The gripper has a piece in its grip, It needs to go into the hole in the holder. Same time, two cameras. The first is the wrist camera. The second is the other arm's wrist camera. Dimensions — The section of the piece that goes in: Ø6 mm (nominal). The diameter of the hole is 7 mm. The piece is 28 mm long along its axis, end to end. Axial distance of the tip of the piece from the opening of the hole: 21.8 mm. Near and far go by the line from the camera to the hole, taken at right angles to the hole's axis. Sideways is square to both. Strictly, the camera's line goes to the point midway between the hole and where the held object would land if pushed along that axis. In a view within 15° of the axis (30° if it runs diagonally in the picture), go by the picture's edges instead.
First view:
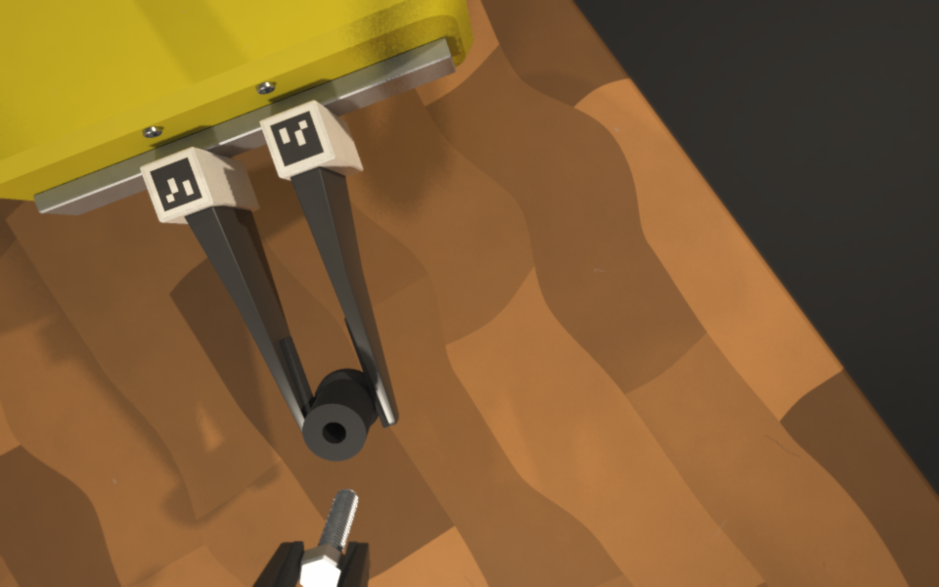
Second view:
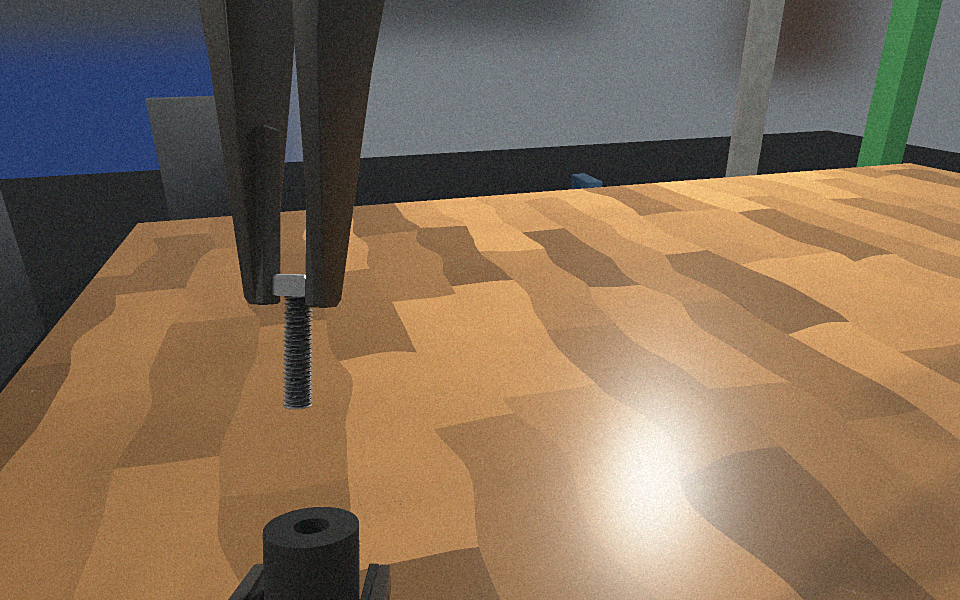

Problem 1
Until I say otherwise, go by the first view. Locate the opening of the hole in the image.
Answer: (334, 432)
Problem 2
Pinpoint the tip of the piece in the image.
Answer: (346, 498)
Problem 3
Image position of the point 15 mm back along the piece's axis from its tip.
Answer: (333, 537)
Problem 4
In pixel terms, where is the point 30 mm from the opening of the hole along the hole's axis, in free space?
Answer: (306, 494)
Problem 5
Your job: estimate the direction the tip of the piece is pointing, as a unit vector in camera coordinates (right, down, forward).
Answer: [0.01, -0.29, 0.96]
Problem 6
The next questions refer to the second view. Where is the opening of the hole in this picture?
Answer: (311, 525)
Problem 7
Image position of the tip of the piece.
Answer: (297, 406)
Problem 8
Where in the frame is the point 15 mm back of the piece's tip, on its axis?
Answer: (297, 335)
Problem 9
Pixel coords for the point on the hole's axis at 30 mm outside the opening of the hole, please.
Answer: (309, 376)
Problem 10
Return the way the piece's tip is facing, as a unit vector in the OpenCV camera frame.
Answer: [-0.02, 1.00, 0.06]
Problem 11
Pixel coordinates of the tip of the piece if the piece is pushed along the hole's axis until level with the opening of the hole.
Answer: (299, 507)
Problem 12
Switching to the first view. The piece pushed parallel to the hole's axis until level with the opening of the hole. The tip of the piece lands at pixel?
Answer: (362, 453)
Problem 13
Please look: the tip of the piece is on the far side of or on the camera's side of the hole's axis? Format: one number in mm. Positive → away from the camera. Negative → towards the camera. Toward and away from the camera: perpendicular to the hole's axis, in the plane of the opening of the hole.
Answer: 3.2
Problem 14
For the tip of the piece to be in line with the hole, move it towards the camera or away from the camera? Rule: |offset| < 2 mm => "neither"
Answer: Towards
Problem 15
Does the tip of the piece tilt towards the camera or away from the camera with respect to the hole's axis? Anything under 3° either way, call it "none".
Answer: none
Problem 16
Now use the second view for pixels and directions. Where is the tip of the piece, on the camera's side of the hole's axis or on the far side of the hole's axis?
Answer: Far side
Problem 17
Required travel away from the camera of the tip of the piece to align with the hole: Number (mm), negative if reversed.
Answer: -9.8
